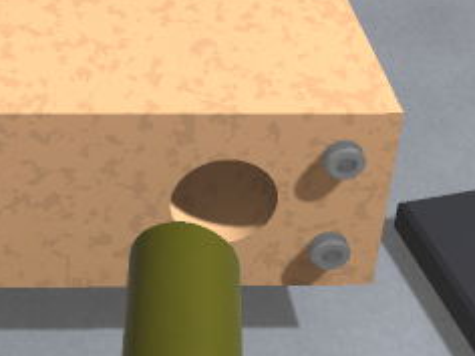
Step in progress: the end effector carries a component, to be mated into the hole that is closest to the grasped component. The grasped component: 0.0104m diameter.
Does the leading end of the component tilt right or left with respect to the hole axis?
Right
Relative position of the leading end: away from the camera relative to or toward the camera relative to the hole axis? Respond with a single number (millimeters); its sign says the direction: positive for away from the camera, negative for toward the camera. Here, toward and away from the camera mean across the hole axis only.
-3.4
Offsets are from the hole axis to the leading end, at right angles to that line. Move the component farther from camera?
Yes
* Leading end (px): (184, 254)
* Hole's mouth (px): (224, 201)
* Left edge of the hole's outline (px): (171, 212)
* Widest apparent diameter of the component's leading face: 89 px
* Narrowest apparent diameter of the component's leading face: 64 px
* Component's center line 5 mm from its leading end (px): (183, 301)
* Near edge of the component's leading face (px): (176, 221)
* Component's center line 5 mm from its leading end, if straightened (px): (194, 302)
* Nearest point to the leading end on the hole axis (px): (241, 269)
